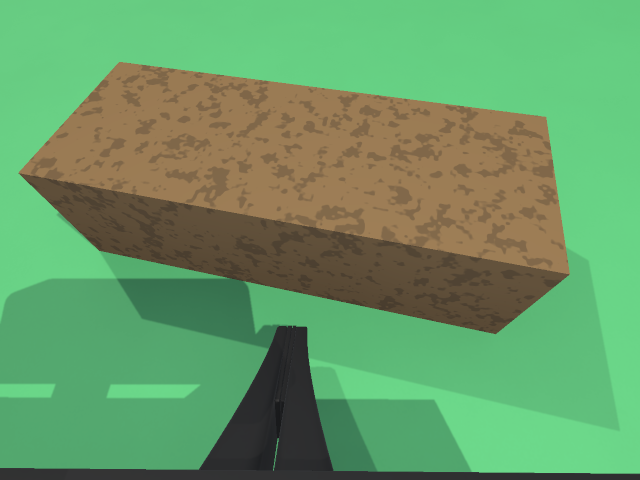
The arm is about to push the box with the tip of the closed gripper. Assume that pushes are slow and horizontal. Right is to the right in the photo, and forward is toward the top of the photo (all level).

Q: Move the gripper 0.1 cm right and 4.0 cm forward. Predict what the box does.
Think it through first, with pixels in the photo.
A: The push goes from (292, 340) to (299, 228).
In the photo, it goes mostly up.
The center of mass is at (298, 191). Projected to the push's height, it's at (300, 212).
The push's line passes through the center of mass.
Pushing up, through the center of mass, slides it with almost no turn.
Answer: It slides along with almost no turn.

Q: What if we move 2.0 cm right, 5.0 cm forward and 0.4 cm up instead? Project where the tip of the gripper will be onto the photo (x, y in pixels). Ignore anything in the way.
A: (354, 197)

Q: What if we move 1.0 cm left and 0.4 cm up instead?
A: (254, 336)

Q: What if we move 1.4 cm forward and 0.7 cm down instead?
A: (296, 305)

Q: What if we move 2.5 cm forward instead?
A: (296, 264)
